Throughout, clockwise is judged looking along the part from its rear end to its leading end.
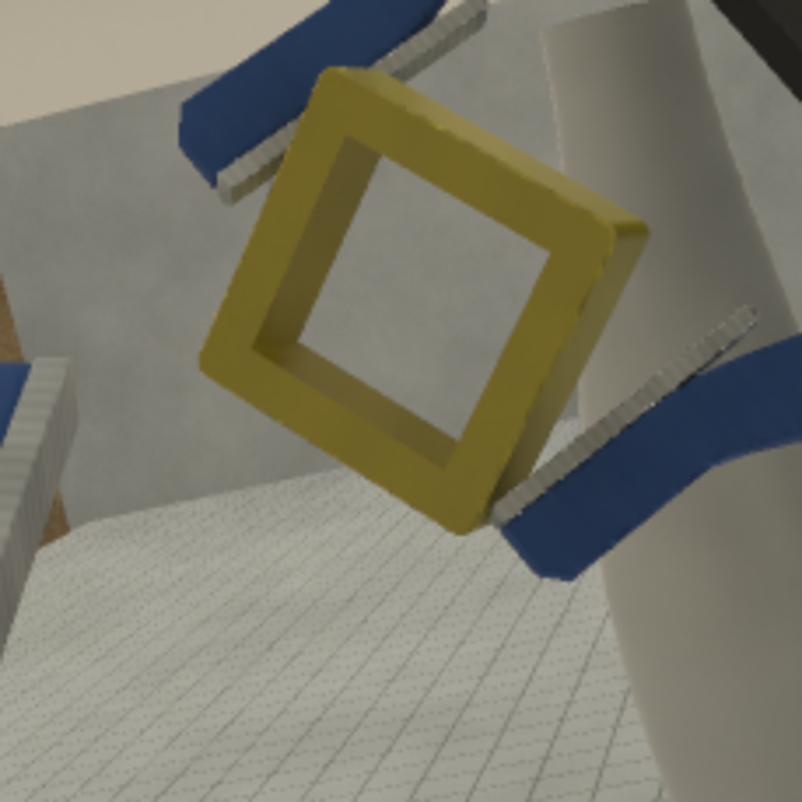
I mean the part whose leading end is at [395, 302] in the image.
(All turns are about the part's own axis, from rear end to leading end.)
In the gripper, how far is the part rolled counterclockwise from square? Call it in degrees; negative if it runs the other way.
-20
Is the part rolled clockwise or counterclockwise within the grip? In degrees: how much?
20° clockwise
